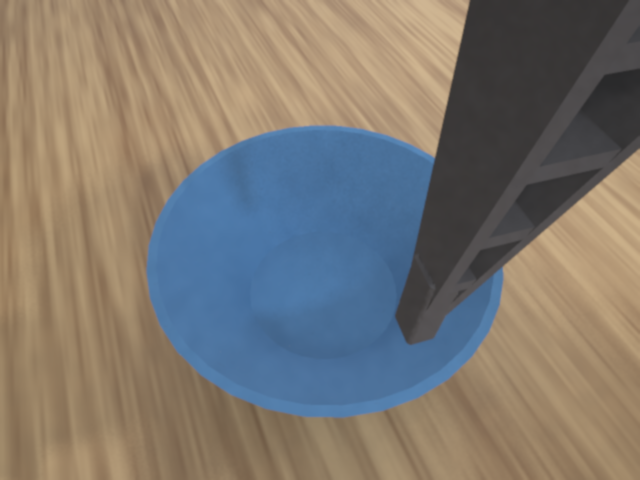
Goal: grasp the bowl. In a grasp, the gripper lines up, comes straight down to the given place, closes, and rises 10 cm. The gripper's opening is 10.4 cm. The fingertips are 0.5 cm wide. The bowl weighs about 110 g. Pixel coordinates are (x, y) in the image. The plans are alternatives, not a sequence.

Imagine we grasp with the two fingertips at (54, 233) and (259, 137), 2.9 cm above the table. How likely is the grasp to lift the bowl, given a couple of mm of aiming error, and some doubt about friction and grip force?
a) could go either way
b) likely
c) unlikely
c

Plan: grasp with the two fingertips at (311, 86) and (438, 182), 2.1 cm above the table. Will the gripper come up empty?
Yes.

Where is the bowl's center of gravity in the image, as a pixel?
(324, 271)
